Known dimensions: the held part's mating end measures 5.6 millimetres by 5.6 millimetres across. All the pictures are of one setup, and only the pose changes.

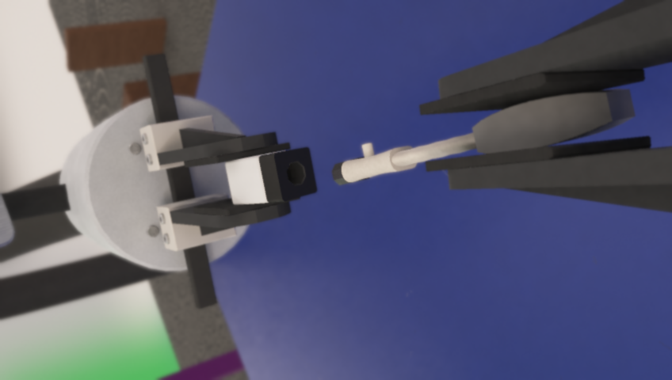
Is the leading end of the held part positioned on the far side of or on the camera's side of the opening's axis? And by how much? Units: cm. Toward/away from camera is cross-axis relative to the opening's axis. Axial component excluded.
0.0 cm
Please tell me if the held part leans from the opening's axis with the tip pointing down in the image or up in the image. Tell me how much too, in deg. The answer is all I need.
down, 5°
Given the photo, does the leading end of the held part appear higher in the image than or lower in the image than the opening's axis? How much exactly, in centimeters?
lower, 0.2 cm
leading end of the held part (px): [339, 174]

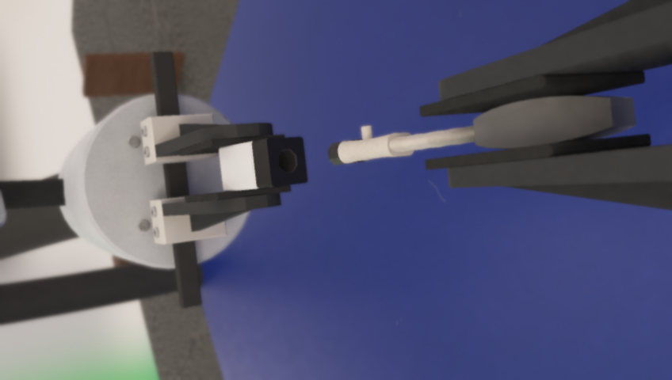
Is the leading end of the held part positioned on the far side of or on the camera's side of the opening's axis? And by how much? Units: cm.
0.0 cm
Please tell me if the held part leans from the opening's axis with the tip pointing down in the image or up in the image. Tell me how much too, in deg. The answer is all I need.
0°
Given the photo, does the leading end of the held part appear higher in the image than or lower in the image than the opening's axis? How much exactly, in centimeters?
0.0 cm
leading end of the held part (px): [335, 154]

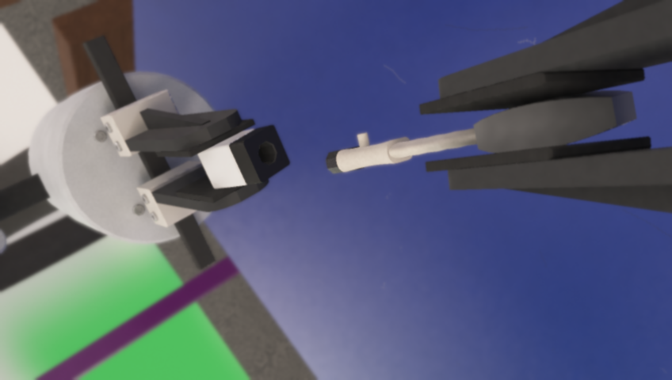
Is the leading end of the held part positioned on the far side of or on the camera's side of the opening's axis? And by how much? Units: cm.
camera's side, 0.4 cm
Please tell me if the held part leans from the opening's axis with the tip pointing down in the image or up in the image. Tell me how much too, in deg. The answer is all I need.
down, 1°
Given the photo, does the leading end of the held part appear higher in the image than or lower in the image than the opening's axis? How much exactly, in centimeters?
lower, 0.5 cm
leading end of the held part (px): [333, 162]

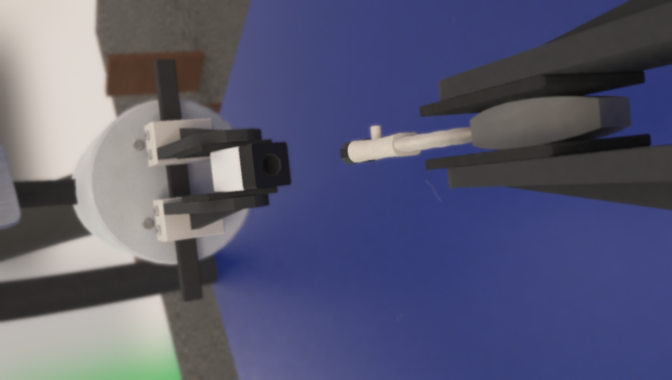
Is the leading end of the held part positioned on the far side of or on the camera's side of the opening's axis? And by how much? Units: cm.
0.0 cm
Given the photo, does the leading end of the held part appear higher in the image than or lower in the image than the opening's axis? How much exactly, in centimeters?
0.0 cm
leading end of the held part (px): [348, 153]

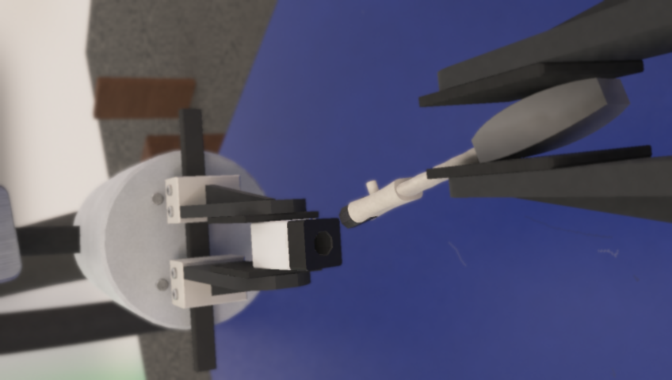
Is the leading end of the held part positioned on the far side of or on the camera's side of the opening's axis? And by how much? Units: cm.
camera's side, 0.2 cm
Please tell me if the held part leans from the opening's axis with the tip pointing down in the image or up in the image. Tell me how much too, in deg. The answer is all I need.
down, 16°
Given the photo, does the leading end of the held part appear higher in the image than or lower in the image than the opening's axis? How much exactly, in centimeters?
higher, 0.6 cm
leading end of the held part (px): [347, 218]

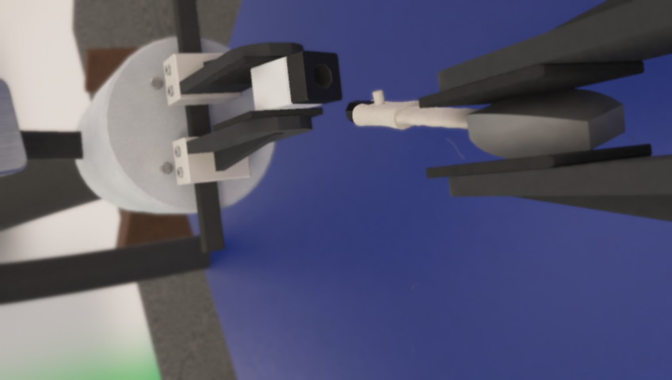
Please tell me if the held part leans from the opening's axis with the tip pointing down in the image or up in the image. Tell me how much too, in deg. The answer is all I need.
up, 8°
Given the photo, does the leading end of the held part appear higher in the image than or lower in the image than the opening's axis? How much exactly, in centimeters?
lower, 1.1 cm
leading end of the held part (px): [354, 111]

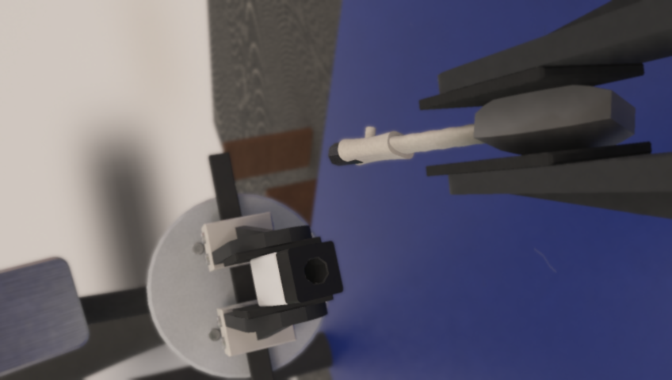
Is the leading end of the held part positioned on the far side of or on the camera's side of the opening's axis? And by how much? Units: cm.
far side, 1.5 cm
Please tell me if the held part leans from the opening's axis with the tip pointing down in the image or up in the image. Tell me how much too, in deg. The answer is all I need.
up, 11°
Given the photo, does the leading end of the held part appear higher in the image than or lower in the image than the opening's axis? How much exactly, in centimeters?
higher, 2.6 cm
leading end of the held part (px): [335, 154]

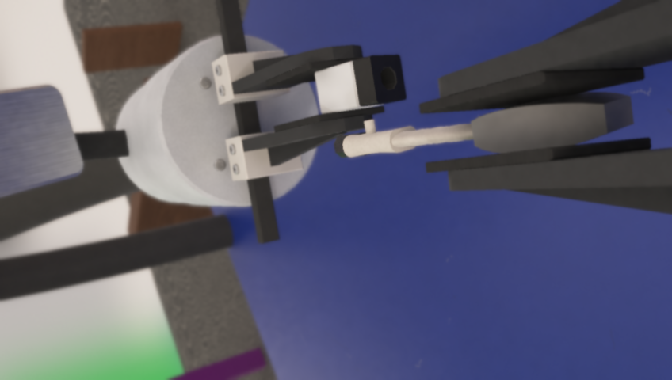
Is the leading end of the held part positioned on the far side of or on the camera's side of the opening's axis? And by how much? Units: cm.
camera's side, 2.6 cm
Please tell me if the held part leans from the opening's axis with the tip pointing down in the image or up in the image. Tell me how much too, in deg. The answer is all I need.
up, 1°
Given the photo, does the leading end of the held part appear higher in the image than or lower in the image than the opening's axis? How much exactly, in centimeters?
lower, 1.5 cm
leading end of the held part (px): [341, 146]
